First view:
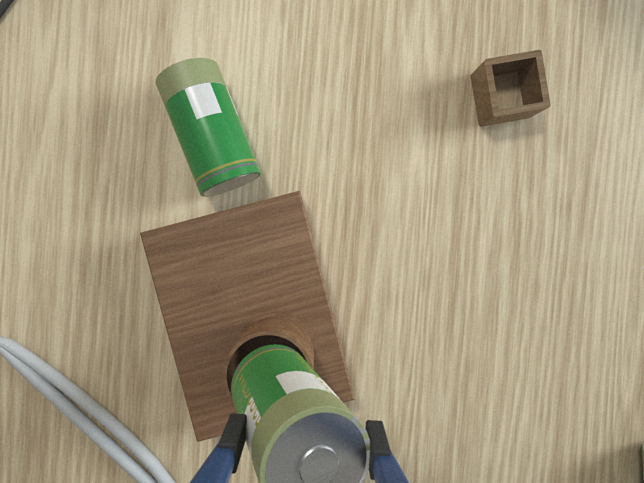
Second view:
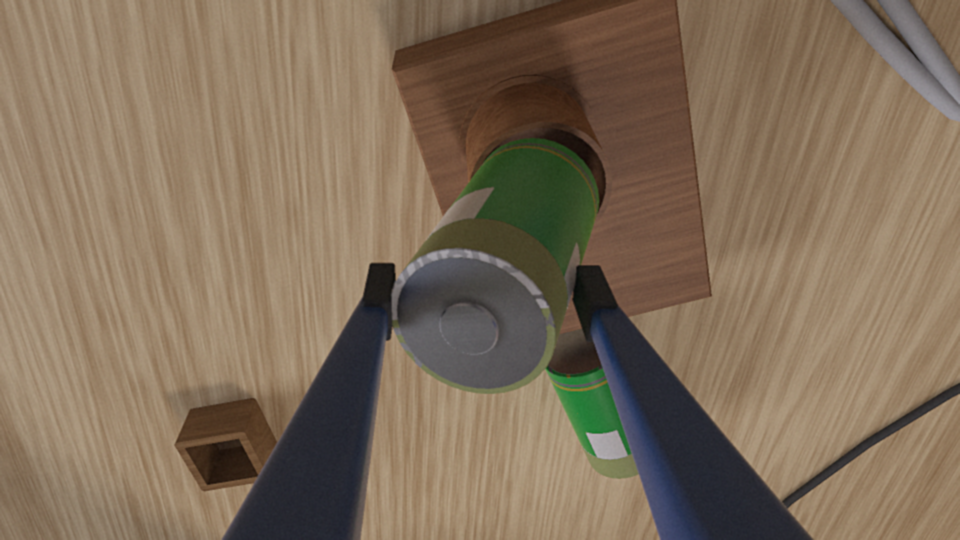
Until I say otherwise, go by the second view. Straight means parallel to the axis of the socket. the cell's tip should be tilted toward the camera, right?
yes
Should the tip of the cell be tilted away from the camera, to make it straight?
No
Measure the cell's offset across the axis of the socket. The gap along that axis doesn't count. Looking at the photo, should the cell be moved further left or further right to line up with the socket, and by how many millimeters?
Further right, 1.7 mm
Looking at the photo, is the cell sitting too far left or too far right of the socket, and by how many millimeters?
Too far left, 1.7 mm
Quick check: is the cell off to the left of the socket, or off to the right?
It's off to the left.
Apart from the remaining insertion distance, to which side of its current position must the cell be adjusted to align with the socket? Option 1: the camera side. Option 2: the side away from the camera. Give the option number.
2
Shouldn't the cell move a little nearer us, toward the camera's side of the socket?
No
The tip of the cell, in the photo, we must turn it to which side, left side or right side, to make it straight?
left
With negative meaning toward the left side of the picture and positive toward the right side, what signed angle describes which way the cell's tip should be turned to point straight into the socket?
-17.1°
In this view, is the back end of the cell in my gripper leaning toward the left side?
Yes
